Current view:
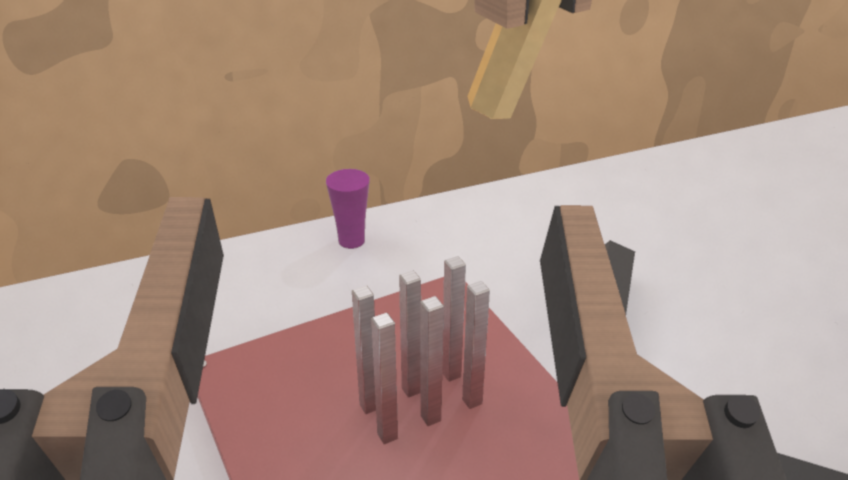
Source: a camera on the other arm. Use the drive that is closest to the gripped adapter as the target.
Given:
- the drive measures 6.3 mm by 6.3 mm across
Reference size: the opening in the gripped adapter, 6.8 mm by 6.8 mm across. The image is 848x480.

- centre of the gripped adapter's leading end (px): [488, 107]
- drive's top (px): [478, 286]
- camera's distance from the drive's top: 28.0 cm

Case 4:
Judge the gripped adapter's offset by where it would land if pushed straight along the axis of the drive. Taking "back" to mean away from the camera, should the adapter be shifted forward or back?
forward
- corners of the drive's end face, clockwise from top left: [468, 284], [480, 280], [488, 288], [475, 293]

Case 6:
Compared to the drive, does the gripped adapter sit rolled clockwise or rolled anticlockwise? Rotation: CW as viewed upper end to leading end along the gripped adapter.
anticlockwise
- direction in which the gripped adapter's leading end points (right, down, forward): [-0.31, 0.77, 0.56]
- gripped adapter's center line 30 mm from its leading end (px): [525, 18]
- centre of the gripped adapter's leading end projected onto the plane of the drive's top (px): [479, 283]
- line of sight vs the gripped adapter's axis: 67°

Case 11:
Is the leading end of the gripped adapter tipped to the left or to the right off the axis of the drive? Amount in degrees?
left, 18°
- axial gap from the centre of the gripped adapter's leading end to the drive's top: 70 mm
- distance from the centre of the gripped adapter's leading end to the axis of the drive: 2 mm
